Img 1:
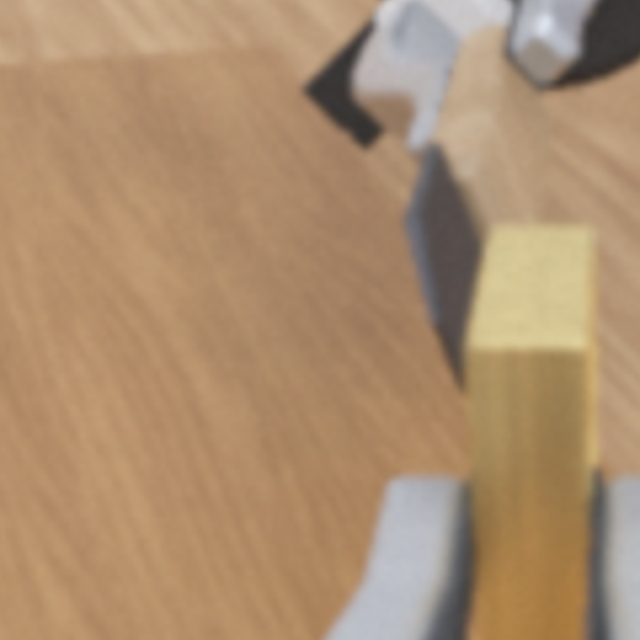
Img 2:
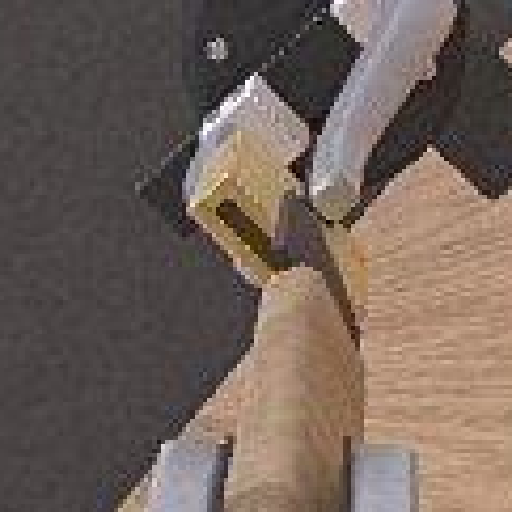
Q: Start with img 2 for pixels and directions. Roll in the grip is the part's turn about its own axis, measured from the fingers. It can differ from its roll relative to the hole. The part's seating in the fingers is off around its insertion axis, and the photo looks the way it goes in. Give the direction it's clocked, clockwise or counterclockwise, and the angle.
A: counterclockwise, 24°
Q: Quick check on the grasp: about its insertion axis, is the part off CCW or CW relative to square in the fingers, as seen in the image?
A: CCW
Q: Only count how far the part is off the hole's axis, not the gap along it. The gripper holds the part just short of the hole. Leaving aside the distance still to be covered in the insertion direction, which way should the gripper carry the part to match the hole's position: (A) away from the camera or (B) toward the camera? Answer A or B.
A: A
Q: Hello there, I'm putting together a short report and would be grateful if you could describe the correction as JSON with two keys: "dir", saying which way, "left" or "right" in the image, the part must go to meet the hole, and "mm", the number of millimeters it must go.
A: {"dir": "left", "mm": 7}
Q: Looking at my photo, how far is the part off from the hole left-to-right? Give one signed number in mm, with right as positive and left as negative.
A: +7 mm
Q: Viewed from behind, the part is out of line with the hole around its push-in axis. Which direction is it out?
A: Clockwise
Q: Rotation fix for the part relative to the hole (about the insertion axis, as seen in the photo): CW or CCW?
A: CCW
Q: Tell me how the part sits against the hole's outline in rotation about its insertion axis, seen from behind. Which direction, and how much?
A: Clockwise, 19 degrees
